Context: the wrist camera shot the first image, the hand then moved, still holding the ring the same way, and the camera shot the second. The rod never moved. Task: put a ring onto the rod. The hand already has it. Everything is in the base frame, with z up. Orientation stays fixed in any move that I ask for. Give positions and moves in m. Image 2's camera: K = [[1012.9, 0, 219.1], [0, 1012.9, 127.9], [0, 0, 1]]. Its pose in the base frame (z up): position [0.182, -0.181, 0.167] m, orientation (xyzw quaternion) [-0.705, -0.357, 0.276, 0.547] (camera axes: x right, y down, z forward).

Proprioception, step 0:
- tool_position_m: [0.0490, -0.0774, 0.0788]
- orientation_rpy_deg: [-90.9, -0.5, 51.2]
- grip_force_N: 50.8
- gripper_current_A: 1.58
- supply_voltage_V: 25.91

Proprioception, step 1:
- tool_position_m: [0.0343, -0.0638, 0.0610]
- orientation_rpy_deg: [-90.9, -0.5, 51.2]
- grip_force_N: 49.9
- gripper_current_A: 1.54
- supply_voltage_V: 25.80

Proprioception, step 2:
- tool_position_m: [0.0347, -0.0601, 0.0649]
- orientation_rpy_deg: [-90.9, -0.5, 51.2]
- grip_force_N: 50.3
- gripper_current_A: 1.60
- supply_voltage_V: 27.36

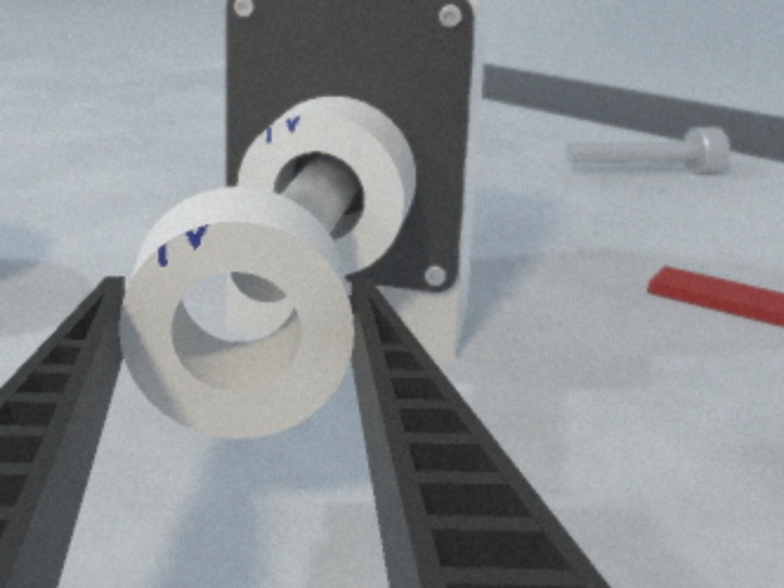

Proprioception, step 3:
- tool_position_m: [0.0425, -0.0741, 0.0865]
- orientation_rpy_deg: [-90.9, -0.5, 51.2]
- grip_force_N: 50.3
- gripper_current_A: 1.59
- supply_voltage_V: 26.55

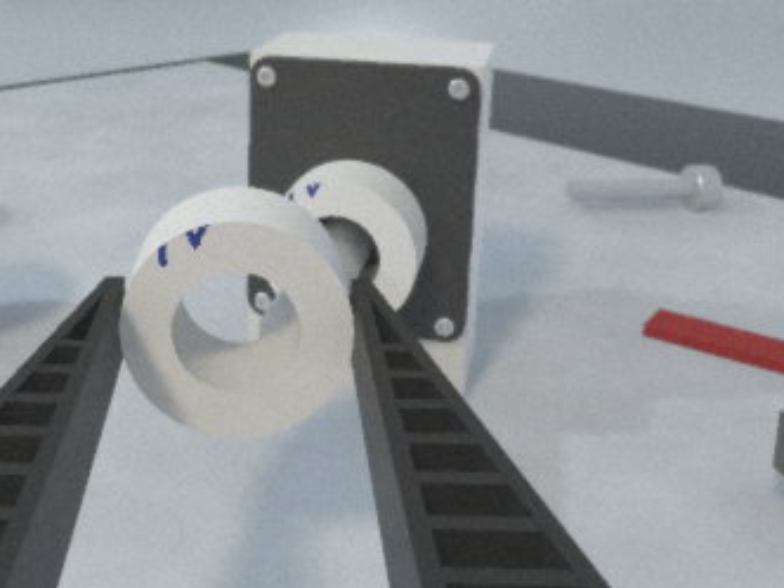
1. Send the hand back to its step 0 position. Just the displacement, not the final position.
[0.0065, -0.0033, -0.0077]
